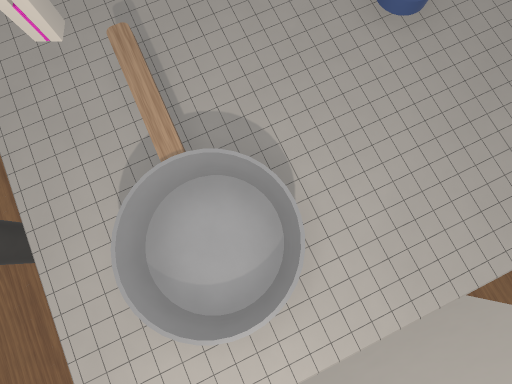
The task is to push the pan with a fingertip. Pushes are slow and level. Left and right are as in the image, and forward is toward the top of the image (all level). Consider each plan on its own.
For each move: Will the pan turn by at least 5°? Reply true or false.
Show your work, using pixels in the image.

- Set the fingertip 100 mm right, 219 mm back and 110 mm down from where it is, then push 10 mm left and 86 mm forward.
Center of mass: (208, 230)
Path: (223, 356) to (214, 251)
Looking along the push, its line passes 3 mm right of the center of mass.
That leaves almost no lever to turn it.
Answer: false

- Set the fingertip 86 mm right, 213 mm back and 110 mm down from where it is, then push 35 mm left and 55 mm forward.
Center of mass: (208, 230)
Path: (206, 348) to (168, 280)
Looking along the push, its line passes 51 mm left of the center of mass.
Pushing on the left turns it clockwise.
Answer: true

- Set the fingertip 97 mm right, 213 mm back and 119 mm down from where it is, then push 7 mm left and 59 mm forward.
Center of mass: (208, 230)
Path: (220, 345) to (214, 275)
The line of the push goes through the center of mass.
That leaves almost no lever to turn it.
Answer: false
